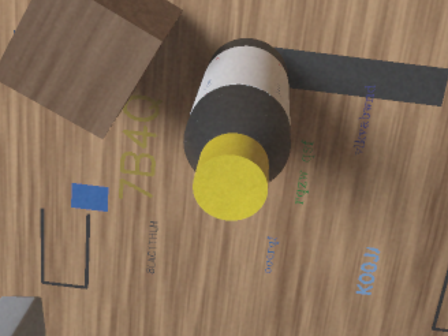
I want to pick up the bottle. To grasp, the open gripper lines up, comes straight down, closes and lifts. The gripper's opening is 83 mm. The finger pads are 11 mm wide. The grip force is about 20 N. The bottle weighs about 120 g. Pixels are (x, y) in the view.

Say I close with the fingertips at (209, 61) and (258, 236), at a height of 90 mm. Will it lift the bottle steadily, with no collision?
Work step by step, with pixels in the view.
Way in: clear.
The fingers overlap it by 26 mm from their tips.
Width at the pads: 35 mm
Once gripped, the pads press on it about 30° from head-on.
Weight: about 120 g
Center of mass: (241, 114), 0 mm horizontally from the middle of where it's gripped
The pads can hold that.
Answer: Yes
